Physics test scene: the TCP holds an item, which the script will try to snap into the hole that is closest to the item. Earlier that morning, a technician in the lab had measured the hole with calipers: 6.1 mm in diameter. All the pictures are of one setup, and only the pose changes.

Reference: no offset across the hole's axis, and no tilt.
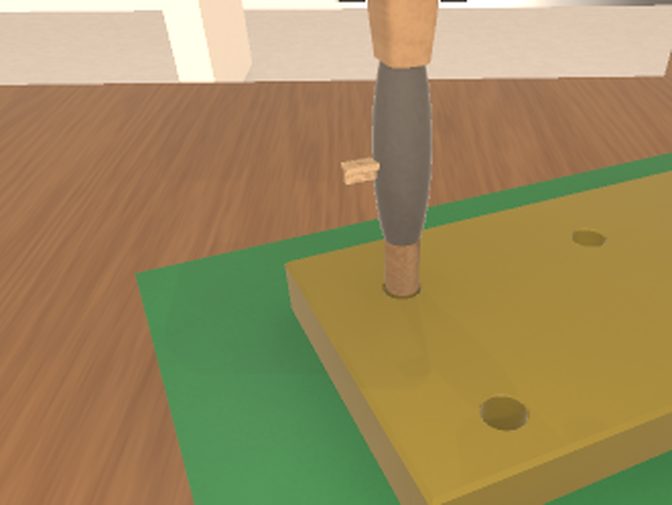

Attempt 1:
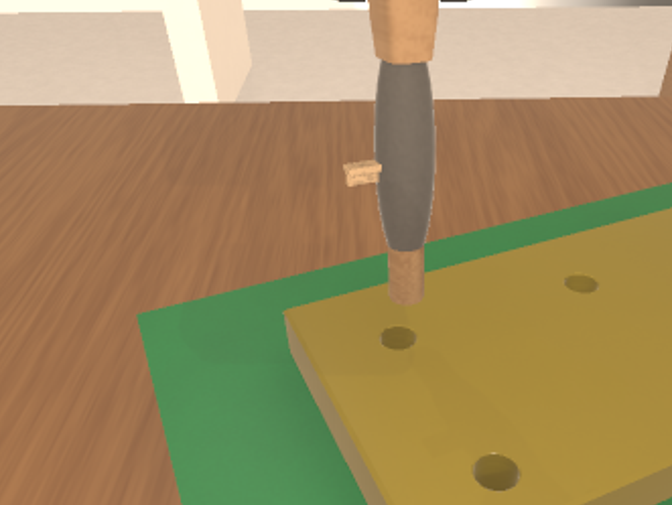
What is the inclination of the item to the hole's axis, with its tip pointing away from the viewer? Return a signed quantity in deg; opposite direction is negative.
-5

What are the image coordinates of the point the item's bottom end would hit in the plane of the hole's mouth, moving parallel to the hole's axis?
x=406, y=334

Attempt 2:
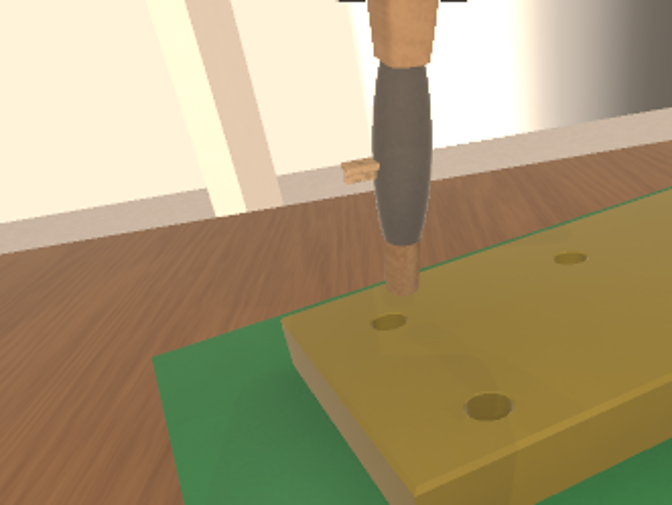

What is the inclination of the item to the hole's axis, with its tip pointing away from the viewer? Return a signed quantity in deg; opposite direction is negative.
12

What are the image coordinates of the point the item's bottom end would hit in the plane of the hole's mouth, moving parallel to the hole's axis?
x=407, y=318

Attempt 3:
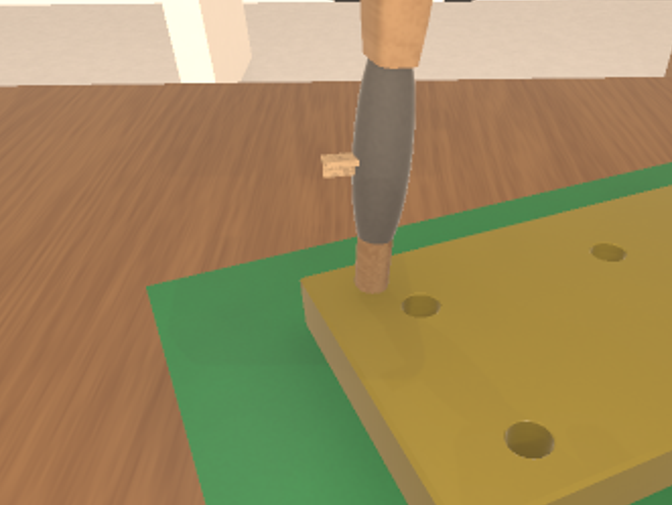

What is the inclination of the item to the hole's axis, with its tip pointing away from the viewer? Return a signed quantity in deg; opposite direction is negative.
0

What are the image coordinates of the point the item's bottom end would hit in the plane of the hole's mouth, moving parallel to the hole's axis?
x=371, y=290

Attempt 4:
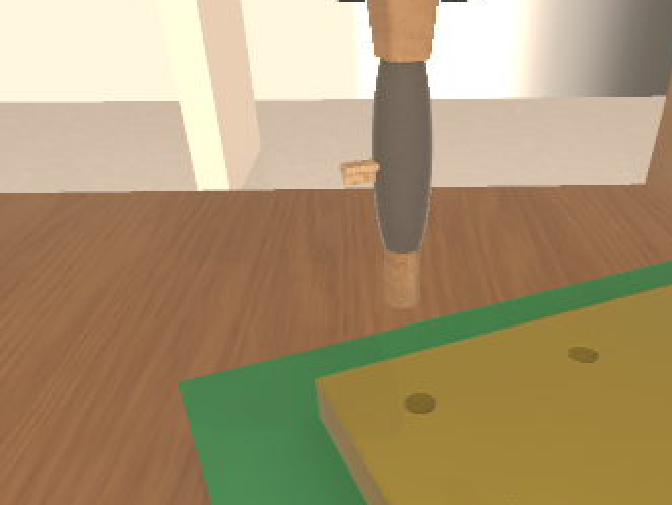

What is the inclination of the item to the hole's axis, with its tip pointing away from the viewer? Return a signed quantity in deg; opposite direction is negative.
0

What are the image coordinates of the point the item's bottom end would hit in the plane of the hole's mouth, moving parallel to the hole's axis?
x=402, y=413

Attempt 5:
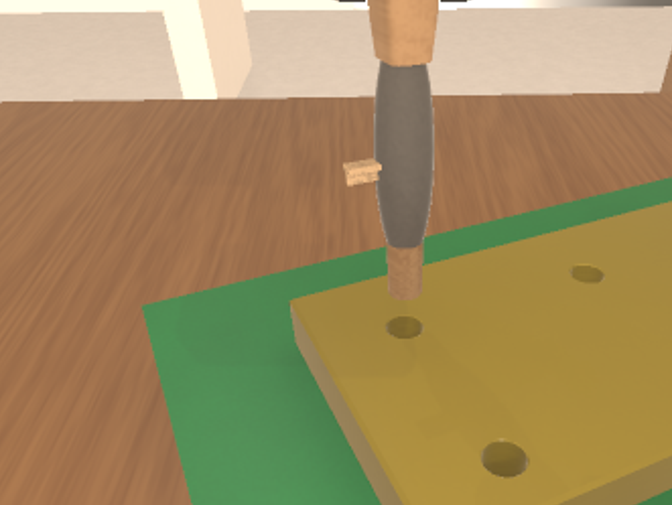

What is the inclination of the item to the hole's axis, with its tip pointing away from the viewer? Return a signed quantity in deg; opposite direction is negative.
-2

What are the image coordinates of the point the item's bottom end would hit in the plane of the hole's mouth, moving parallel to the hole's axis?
x=405, y=321

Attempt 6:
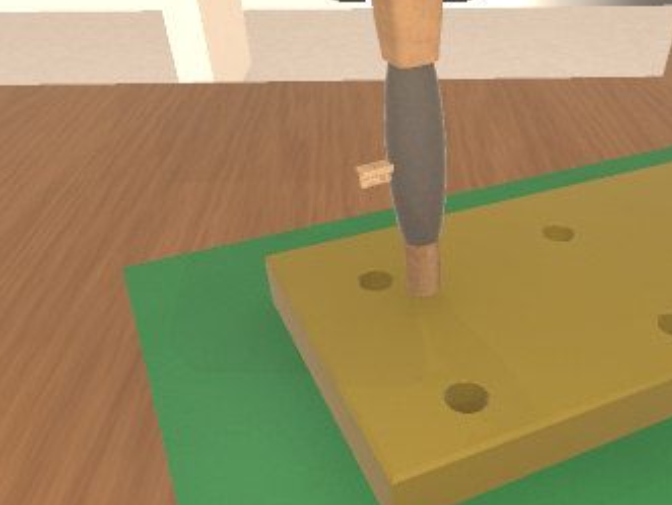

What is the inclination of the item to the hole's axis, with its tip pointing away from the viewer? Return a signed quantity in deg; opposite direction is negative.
0

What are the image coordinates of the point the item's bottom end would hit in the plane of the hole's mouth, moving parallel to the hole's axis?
x=424, y=295

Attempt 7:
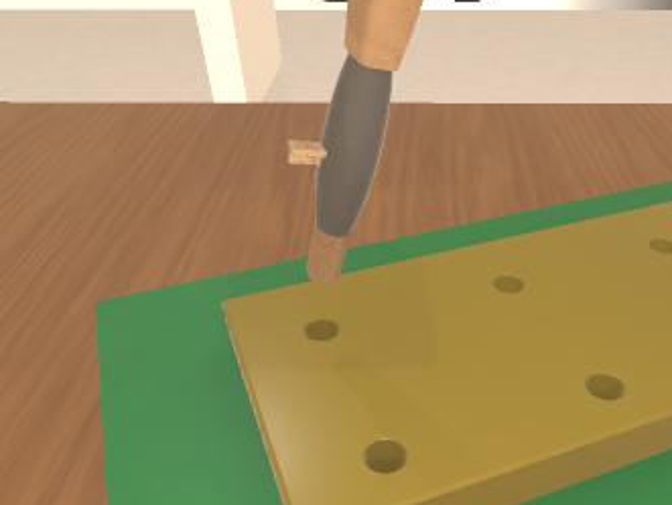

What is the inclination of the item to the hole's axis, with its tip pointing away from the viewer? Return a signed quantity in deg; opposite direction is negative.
5

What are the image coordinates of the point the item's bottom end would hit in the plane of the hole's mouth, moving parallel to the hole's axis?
x=328, y=329
